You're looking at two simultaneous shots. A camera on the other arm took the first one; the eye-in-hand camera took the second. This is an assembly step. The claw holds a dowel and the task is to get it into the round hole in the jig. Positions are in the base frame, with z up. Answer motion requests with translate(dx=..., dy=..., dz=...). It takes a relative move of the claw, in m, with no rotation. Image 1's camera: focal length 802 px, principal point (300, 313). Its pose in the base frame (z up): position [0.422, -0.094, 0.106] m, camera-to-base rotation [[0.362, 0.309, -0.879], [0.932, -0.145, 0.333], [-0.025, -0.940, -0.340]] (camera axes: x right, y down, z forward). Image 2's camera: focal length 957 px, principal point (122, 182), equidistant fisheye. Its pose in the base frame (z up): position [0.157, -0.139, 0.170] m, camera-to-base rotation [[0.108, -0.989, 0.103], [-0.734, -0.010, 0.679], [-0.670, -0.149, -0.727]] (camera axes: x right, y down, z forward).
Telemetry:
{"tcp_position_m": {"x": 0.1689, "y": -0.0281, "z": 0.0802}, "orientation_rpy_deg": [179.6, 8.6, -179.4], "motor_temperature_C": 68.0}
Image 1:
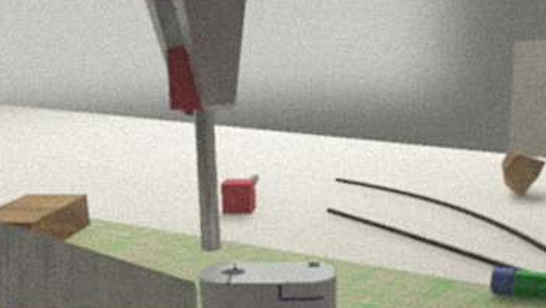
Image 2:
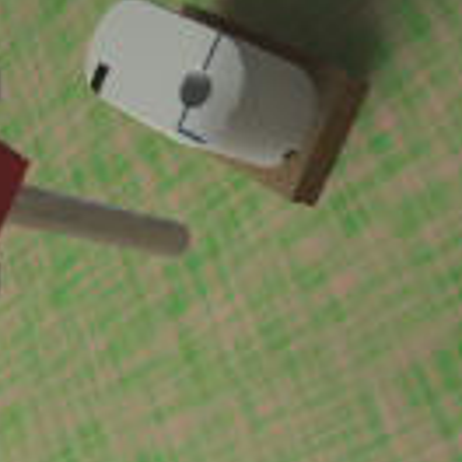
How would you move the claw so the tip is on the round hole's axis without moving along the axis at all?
translate(dx=0.0283, dy=-0.0008, dz=0.0000)
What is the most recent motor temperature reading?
68.0 C
